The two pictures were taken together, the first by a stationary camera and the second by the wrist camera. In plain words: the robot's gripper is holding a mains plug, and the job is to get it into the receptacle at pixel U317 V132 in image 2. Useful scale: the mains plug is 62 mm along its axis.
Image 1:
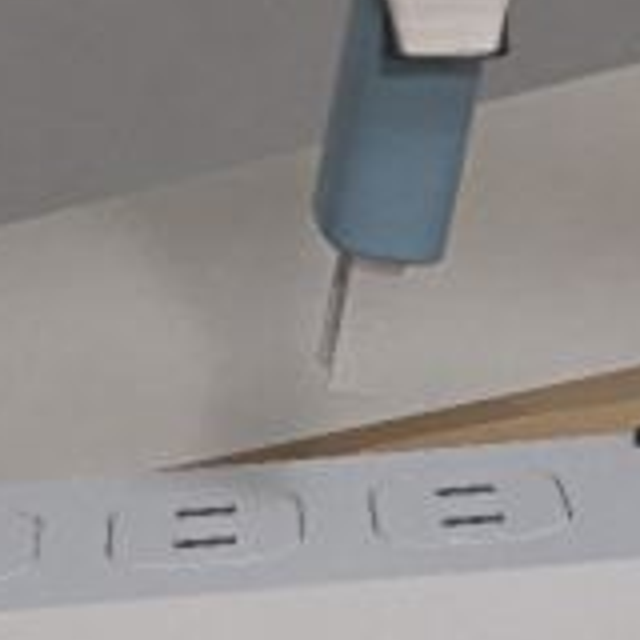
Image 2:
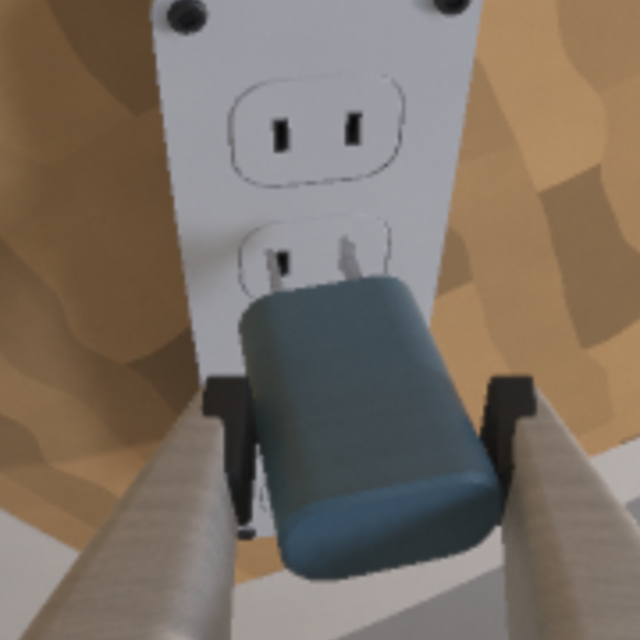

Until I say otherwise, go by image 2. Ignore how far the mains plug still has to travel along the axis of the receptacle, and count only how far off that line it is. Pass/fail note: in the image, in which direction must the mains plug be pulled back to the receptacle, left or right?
Right

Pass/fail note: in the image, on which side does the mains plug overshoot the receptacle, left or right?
Left

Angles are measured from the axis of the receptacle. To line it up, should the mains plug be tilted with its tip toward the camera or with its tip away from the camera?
Tilt it 15° with its tip toward the camera.

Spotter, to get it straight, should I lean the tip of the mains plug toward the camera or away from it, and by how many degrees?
Toward the camera, 15°

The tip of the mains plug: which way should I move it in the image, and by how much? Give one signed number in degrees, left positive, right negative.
-3°

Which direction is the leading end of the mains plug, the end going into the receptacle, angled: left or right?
left

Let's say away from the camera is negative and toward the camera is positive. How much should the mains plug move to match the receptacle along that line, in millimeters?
+13 mm

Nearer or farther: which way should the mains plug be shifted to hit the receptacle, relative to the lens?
Nearer

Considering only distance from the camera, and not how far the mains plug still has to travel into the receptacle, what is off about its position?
It is too far from the camera
